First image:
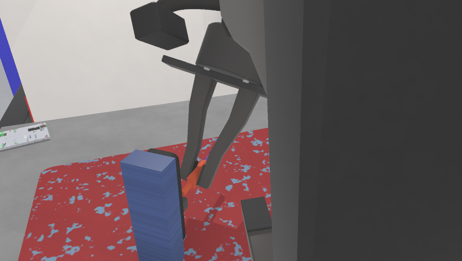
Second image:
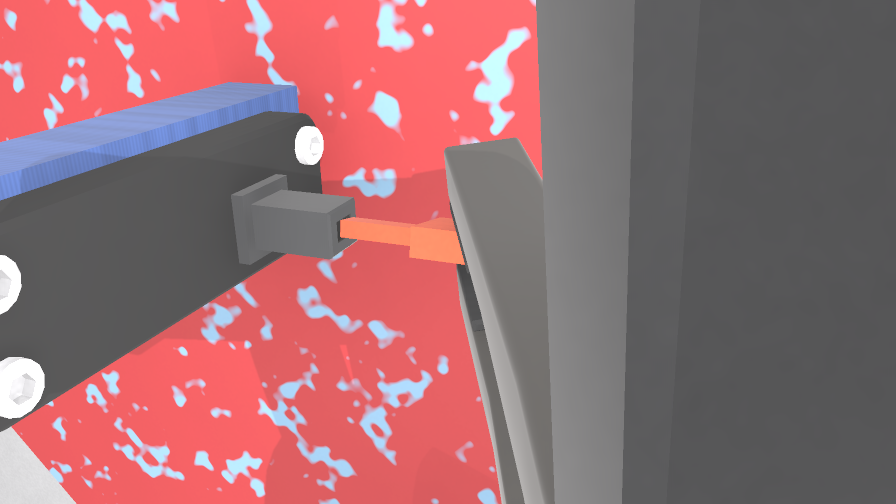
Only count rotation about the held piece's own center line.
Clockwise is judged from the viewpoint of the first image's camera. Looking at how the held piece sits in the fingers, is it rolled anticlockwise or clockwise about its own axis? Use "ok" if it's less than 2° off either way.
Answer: anticlockwise
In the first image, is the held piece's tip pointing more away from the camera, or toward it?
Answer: toward
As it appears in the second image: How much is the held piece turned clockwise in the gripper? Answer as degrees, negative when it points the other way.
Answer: 22
